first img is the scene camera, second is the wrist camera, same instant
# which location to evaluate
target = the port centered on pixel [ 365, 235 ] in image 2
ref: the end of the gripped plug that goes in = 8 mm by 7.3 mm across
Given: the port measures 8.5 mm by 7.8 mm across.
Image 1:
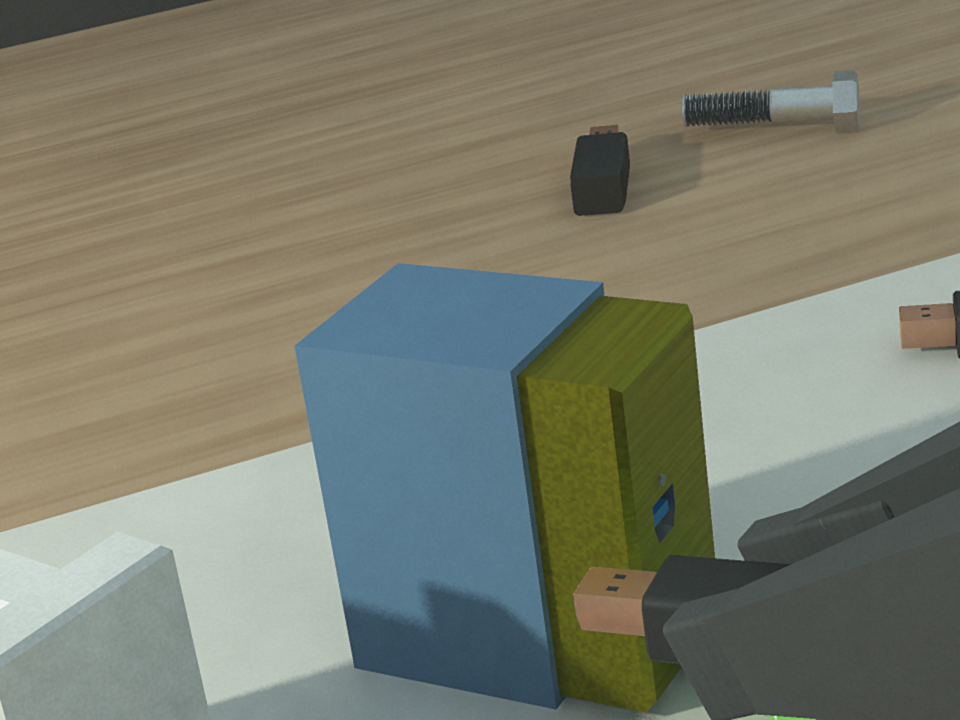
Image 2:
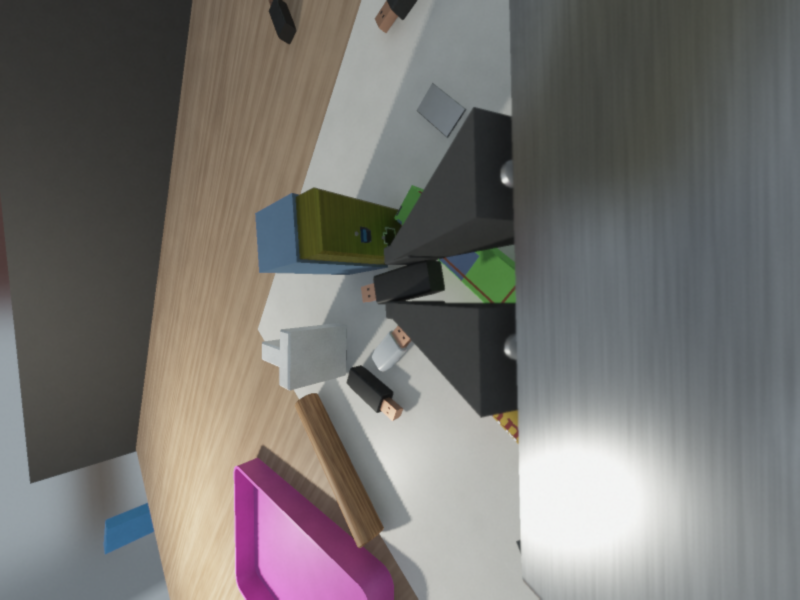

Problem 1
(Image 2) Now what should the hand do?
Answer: Tilt the gripped plug's back end 6 degrees toward the bottom of the picture, pivoting on its tip. Move the gripped plug 31 mm toward the top of the picture and 9 mm further from the camera. Then push it straight in.
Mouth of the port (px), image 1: (664, 514)
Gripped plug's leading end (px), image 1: (584, 599)
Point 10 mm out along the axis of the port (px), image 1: (720, 523)
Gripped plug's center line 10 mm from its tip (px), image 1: (645, 605)
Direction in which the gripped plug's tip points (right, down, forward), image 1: [-0.91, -0.04, 0.40]
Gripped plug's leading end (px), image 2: (366, 294)
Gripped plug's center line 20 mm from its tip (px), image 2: (393, 287)
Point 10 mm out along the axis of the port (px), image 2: (379, 231)
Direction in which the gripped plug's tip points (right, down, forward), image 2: [-0.72, 0.17, 0.67]
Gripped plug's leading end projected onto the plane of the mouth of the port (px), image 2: (366, 294)
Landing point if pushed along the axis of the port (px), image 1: (580, 599)
